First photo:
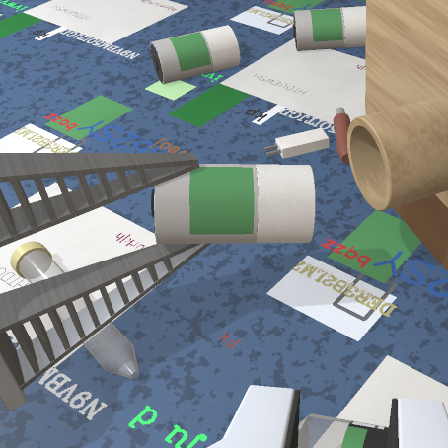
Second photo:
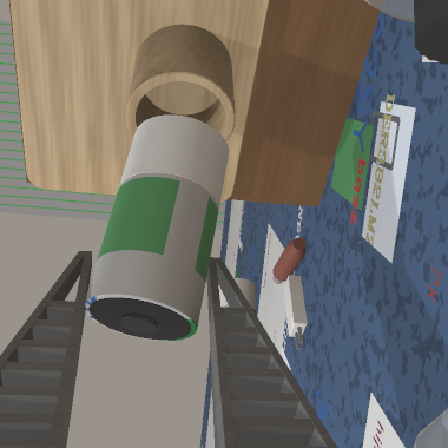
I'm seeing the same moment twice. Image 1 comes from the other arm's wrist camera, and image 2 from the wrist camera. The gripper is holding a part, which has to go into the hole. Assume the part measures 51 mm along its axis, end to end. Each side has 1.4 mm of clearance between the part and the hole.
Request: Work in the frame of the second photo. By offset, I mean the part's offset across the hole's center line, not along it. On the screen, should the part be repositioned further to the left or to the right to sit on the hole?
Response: It should be repositioned further to the left.
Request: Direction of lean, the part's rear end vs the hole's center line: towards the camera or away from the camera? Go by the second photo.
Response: away
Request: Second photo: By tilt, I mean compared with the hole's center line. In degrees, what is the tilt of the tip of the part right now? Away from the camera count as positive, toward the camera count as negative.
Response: -16°
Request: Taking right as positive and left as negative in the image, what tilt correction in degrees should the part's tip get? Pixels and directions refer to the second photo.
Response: -9°
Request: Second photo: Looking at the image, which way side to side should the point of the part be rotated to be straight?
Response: Left
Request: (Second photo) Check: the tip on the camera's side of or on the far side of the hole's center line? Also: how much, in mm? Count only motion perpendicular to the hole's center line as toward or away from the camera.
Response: camera's side, 11.0 mm
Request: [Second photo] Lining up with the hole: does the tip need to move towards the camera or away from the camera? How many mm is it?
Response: away, 11.0 mm
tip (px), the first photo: (309, 203)
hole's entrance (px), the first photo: (367, 165)
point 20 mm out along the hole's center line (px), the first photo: (316, 179)
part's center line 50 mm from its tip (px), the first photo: (156, 203)
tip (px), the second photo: (181, 145)
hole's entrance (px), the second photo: (180, 119)
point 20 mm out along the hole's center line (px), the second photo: (178, 159)
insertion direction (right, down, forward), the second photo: [-0.01, -0.63, 0.77]
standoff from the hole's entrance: 27.4 mm
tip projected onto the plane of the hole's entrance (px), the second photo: (184, 90)
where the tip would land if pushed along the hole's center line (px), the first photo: (382, 181)
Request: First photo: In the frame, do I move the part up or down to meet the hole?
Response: up
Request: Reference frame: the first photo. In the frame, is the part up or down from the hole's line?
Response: It's down from the line in the frame.
